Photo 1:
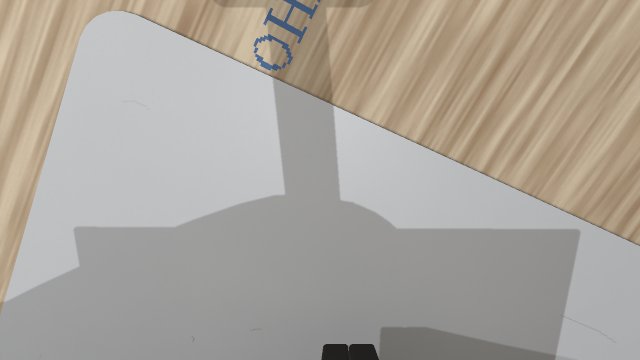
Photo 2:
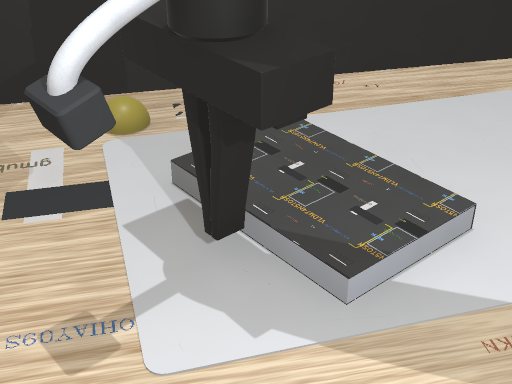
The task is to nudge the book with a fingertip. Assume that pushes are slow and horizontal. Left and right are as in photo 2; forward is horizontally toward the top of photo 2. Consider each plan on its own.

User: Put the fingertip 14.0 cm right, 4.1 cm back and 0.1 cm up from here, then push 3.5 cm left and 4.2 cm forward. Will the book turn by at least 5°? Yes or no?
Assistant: No

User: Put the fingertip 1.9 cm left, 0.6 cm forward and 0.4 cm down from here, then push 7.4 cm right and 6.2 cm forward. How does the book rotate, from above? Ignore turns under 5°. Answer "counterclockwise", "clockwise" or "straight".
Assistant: clockwise

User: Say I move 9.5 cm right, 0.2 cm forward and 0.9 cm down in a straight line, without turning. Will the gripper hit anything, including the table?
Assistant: Yes

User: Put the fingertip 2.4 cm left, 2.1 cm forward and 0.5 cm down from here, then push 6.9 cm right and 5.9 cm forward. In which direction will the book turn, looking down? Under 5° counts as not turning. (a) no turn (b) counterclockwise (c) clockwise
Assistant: c

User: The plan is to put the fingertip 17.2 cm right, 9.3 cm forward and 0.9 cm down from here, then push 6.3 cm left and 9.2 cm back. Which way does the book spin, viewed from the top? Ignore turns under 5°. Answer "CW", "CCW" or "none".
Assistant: CW

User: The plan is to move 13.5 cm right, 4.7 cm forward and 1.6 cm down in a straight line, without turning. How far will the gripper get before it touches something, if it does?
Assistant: About 1.0 cm

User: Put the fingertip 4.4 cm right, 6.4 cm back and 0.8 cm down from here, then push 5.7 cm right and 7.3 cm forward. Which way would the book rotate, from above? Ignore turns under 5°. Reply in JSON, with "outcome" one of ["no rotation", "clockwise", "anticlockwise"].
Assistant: {"outcome": "anticlockwise"}

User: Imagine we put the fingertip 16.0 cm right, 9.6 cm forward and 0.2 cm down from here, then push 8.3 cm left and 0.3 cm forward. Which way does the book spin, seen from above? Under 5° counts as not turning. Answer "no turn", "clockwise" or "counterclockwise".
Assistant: counterclockwise
